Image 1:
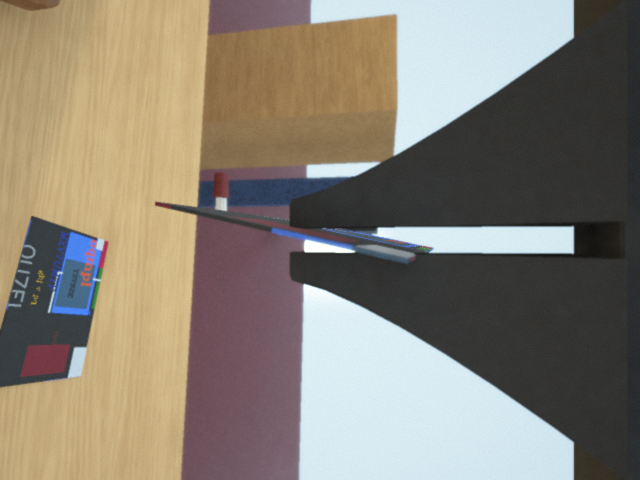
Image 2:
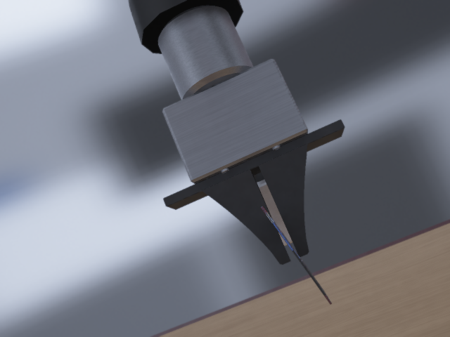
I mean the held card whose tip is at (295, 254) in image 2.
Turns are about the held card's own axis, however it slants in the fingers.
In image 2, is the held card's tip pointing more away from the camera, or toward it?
Toward
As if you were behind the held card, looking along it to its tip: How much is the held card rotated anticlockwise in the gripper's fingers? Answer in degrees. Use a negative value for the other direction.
-12
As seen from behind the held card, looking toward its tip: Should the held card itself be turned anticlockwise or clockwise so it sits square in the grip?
Anticlockwise
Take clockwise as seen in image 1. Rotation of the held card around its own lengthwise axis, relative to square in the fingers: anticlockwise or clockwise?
Clockwise
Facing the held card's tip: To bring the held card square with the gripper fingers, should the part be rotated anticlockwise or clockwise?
Clockwise
